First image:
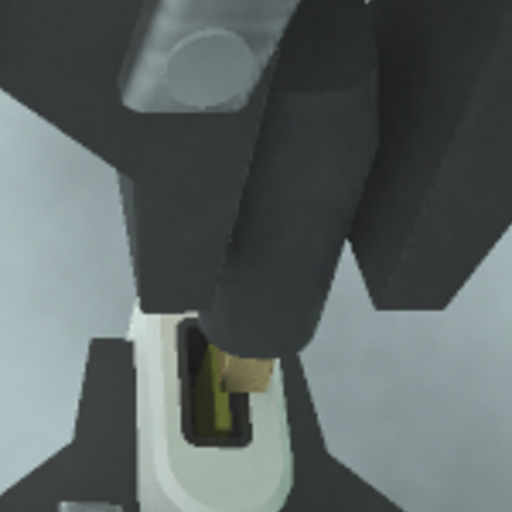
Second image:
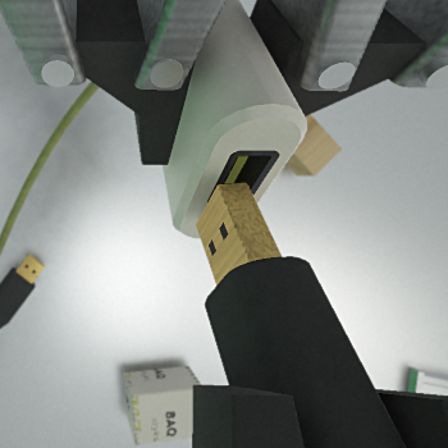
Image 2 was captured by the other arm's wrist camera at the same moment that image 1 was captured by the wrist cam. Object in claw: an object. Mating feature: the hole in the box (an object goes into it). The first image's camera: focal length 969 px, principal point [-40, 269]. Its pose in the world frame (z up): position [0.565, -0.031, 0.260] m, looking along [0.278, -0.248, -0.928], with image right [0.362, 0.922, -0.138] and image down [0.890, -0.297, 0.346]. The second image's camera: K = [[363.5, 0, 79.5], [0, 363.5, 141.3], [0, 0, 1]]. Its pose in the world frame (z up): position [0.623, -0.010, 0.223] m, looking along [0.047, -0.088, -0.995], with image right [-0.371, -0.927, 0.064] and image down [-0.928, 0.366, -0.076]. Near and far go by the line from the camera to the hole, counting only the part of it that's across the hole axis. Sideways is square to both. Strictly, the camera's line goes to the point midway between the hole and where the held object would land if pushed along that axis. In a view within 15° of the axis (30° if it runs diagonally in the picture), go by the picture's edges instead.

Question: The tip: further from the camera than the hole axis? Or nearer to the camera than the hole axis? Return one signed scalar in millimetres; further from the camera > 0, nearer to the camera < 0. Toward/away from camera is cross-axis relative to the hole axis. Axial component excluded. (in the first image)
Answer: 4.5

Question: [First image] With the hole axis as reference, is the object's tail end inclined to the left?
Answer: yes

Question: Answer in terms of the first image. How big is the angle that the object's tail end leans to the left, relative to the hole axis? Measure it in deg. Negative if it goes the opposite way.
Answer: 6

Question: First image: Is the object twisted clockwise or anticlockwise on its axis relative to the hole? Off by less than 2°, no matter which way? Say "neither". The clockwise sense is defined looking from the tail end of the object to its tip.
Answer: neither

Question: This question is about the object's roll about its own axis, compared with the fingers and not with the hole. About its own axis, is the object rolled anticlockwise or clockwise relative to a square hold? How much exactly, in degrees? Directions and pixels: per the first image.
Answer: clockwise, 5°

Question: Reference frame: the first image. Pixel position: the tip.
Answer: [238, 340]

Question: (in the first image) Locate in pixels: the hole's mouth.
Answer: [212, 380]

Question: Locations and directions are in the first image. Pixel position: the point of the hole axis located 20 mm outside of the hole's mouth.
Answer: [258, 273]

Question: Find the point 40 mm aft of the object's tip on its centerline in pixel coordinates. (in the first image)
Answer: [298, 46]

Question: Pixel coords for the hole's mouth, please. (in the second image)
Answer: [240, 180]

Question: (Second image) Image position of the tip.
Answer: [219, 204]

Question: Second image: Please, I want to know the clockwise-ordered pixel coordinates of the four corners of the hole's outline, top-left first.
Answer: [237, 154], [272, 155], [242, 202], [213, 202]

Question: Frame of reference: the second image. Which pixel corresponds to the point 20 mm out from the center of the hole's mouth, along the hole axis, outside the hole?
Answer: [289, 325]

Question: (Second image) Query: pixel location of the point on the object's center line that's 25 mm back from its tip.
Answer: [298, 401]

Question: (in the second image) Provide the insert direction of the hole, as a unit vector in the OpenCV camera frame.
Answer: [0.01, -0.75, 0.66]

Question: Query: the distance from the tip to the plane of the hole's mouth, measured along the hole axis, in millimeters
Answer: 1.9 mm

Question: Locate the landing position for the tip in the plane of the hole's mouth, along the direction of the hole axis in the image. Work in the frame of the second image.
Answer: [216, 194]

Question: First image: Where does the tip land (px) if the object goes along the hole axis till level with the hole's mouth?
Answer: [235, 348]
